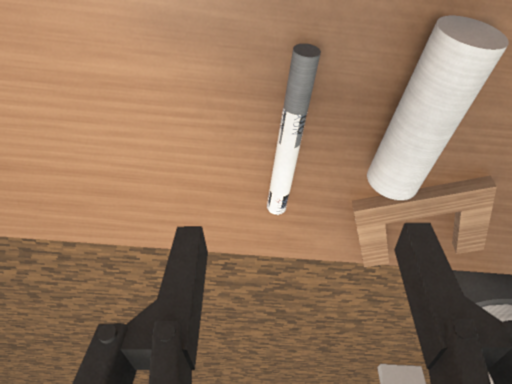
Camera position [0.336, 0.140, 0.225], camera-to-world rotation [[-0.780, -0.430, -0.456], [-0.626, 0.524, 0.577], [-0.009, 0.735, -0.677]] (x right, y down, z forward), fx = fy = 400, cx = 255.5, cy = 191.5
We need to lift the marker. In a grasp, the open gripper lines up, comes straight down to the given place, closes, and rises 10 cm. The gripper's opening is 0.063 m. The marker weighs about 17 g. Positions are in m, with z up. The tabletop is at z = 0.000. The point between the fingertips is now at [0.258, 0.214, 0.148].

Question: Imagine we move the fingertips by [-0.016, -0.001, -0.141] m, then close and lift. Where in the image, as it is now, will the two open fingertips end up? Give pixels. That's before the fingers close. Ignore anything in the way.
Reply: [251, 52] and [359, 49]

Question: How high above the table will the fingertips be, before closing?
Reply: 0.007 m

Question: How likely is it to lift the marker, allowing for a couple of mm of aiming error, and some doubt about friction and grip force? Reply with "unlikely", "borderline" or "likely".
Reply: likely
